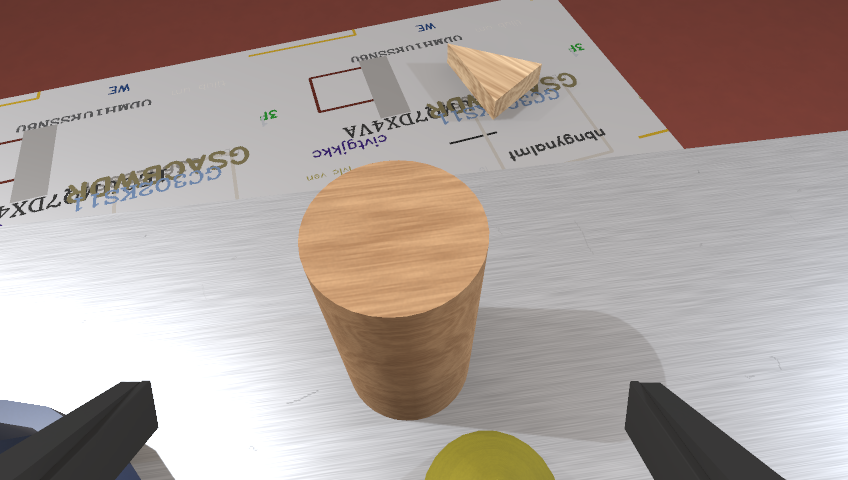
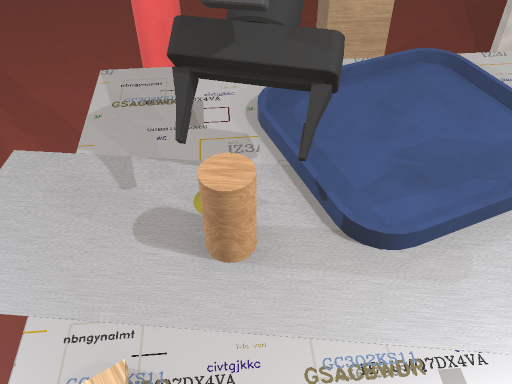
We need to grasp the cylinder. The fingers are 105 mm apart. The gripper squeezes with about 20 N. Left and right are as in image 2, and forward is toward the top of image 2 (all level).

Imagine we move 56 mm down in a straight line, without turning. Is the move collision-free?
Yes.
